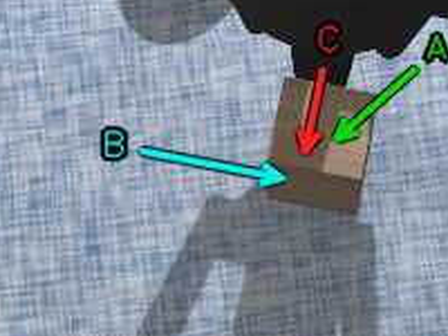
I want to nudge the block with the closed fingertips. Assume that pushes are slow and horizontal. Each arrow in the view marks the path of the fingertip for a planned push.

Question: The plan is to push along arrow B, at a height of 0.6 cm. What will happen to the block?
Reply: It slides, and turns counterclockwise by about 25° (seen from above).
